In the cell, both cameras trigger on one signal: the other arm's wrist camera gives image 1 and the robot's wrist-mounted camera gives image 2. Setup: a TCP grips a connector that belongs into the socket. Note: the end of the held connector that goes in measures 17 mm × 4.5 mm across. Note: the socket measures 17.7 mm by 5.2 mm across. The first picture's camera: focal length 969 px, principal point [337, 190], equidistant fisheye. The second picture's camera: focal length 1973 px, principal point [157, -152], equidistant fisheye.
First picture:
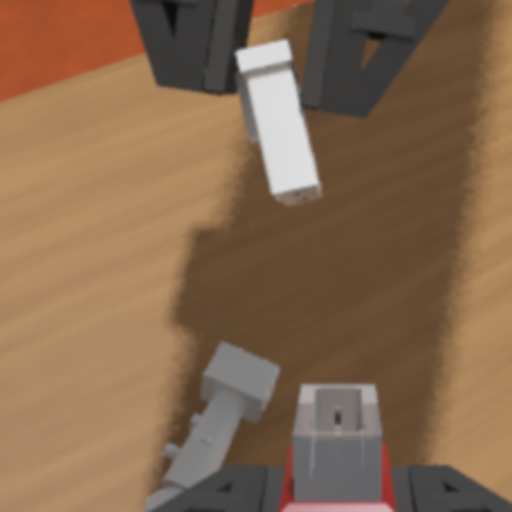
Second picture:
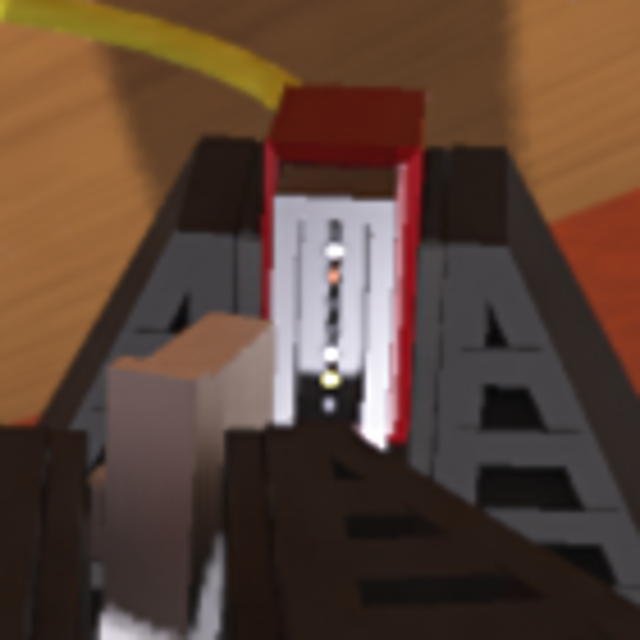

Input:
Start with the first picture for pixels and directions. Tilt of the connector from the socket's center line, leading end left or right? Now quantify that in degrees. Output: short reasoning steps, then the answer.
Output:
Leading end at [299, 197]
10 mm back along its center line: [278, 105]
If it were straight, that would be at [299, 101]
The difference has a component of 21.2 px left
At about 9.55 px/mm, that's 21.2 / 9.55 = 2.2 mm
Its rear end leans asin(2.2 / 10) = 13° that way, so its leading end points right
Final answer: 13° right
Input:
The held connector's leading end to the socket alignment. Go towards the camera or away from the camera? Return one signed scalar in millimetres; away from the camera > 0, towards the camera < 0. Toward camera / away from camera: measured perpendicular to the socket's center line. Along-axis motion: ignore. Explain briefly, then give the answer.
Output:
The first picture: leading end at [299, 197], socket at [338, 407]
The second picture: leading end at [237, 448], socket at [330, 337]
Let g be the gap along the axis, d the offset away from the first picture's camera, and s the offset to the right in the first picture
s ≈ -4.0 mm
In the first picture it looks 21.7 mm out along the axis: 0.97 g + 0.25 d + 0.01 s = 21.7
In the second picture it looks 7.7 mm out along the axis: 0.4 g - 0.9 d - 0.15 s = 7.7
Solving: g = 21.9 mm, d = 1.9 mm
Final answer: -1.9
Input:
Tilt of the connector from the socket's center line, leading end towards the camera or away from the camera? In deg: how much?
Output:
6° towards
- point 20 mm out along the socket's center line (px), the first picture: [338, 217]
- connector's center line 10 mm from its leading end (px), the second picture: [177, 505]
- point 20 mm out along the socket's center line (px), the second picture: [306, 464]
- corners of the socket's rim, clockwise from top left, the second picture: [297, 218], [372, 222], [362, 449], [290, 445]
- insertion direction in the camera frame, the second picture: [0.16, -0.16, 0.97]
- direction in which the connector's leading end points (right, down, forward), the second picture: [0.37, -0.05, 0.93]
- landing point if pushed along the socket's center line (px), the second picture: [274, 310]
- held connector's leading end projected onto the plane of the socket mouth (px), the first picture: [300, 403]
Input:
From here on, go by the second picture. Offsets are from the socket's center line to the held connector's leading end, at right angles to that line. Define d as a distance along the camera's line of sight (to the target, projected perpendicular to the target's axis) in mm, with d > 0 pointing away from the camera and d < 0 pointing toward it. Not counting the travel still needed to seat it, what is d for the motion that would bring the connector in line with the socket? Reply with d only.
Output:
1.1
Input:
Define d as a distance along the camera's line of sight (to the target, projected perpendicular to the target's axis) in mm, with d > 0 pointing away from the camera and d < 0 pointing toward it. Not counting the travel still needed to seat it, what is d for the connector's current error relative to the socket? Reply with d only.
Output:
-1.1
